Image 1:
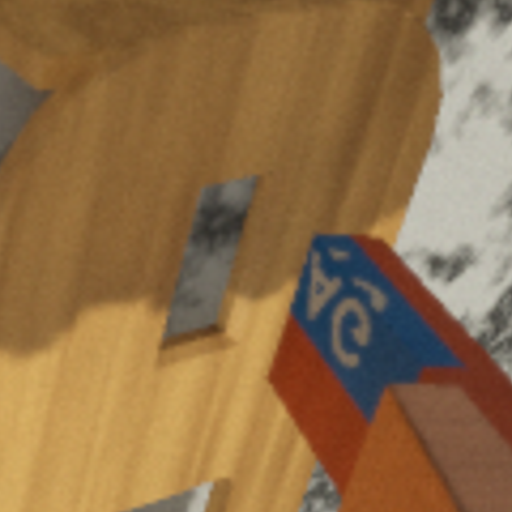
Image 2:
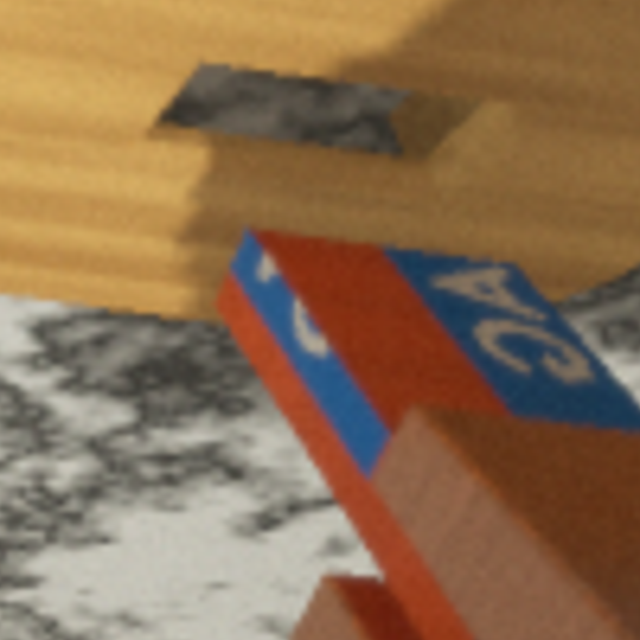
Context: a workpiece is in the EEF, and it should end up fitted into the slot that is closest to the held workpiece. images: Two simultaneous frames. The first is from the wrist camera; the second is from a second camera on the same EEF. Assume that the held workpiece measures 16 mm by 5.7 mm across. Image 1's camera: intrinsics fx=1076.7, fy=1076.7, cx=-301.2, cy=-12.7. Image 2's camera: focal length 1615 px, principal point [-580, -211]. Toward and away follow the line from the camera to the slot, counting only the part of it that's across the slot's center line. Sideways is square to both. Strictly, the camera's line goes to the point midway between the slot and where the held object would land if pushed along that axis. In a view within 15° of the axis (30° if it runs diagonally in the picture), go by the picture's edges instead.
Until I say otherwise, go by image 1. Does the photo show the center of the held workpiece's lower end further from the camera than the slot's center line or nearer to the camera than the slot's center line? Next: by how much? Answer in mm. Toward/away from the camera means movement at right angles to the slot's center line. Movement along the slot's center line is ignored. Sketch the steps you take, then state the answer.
Image 1: tip at [318, 305], slot at [221, 270]
Image 2: tip at [358, 277], slot at [327, 135]
Let g be the gap along the axis, d the offset away from image 1's camera, and s the offset downward in image 1
s ≈ -2.9 mm
In image 1 it looks 7.4 mm out along the axis: 0.86 g + 0.51 d + 0.01 s = 7.4
In image 2 it looks -1.2 mm across the axis (right is positive): -0.98 d - 0.22 s = -1.2
Solving: g = 7.5 mm, d = 1.9 mm
Answer: further, 1.9 mm
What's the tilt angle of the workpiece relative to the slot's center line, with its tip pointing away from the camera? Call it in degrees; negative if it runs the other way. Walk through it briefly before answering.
If it were straight, the workpiece would be seen about 63° from end-on
It's seen about 47° from end-on
Its rear end leans 63 - 47 = 16° nearer to the camera, so its tip points further from the camera
Answer: 16
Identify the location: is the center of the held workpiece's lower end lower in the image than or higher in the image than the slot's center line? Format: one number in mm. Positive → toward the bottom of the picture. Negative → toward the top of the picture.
-2.9
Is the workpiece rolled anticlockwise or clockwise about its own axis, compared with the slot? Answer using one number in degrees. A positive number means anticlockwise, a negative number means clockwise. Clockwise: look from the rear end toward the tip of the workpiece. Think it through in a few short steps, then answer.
Across its tip, its midline runs from [292, 304] to [344, 306]
Matched to the slot, that would run from [292, 304] to [344, 306]
So it's rolled about 0°
Answer: 0
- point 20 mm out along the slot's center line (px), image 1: [417, 429]
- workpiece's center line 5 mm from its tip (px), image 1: [349, 345]
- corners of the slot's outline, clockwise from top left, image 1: [208, 194], [281, 177], [233, 339], [164, 359]
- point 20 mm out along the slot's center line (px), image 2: [452, 464]
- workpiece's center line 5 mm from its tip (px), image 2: [404, 338]
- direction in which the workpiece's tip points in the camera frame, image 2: [0.02, -0.40, 0.92]
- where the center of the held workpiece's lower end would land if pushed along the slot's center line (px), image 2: [317, 166]
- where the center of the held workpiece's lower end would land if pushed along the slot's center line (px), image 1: [251, 253]
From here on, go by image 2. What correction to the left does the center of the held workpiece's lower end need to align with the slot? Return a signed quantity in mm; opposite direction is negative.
-1.1
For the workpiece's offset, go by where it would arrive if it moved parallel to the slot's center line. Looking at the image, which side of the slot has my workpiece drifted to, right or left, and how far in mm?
Left, 1.1 mm
